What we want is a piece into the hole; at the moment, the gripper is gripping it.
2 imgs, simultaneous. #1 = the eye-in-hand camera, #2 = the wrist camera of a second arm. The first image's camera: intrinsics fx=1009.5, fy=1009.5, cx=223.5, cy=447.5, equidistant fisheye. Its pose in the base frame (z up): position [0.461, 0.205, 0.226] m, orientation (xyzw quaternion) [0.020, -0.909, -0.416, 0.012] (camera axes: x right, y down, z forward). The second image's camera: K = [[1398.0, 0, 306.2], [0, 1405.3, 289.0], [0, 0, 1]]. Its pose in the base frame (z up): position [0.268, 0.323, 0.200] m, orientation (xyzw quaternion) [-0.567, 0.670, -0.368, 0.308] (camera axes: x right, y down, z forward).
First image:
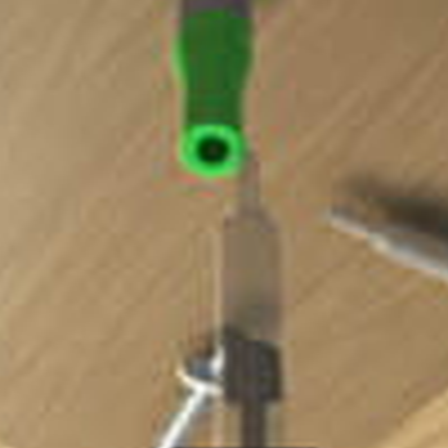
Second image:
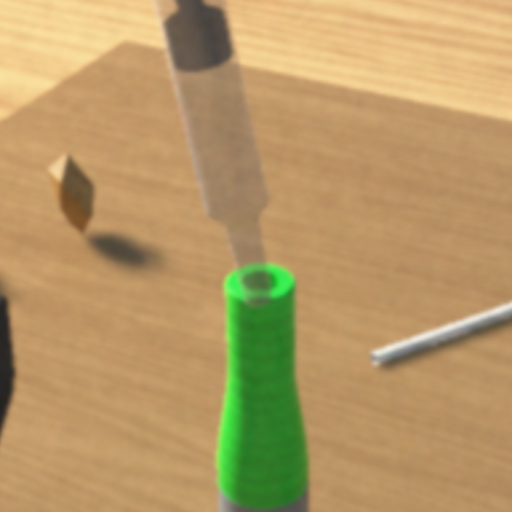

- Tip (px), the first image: [246, 158]
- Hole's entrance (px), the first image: [212, 150]
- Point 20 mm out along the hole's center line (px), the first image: [211, 219]
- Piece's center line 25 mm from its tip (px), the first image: [249, 268]
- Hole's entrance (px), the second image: [260, 281]
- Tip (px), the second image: [259, 298]
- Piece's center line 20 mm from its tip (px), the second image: [234, 190]
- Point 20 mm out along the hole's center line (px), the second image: [258, 170]
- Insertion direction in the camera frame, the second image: [0.00, 0.84, 0.54]
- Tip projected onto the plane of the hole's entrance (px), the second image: [259, 301]
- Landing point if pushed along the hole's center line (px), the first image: [246, 157]
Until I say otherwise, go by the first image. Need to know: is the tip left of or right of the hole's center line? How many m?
0.0058 m right
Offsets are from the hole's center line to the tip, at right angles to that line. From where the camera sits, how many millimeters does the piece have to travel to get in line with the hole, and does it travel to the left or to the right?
5.8 mm, to the left
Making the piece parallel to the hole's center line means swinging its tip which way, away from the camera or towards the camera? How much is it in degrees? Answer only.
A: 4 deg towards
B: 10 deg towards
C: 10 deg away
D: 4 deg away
C
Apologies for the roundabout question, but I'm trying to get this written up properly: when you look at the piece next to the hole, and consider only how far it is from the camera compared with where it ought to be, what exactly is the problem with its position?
It's too far from the camera
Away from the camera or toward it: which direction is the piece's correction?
Toward the camera.
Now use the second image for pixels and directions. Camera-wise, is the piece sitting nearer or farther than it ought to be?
nearer
